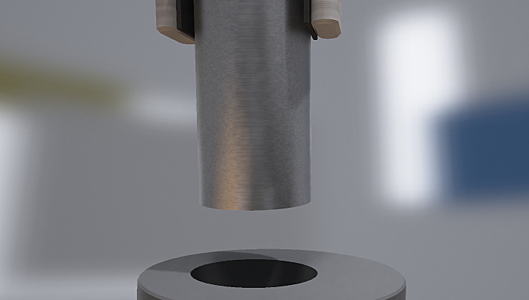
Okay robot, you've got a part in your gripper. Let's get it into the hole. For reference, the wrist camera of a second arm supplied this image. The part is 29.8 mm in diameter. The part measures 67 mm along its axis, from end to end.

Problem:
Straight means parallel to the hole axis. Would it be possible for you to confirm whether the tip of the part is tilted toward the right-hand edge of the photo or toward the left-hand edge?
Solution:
It is tilted toward the right-hand edge.
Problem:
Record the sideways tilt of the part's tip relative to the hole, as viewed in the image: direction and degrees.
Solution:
Right, 2°
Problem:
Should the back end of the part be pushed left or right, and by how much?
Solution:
Right, 2°
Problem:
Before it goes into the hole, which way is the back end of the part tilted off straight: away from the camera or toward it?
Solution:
The back end is tilted 6° toward the camera.
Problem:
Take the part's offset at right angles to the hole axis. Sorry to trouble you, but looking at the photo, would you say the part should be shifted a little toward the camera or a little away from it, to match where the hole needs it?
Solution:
toward
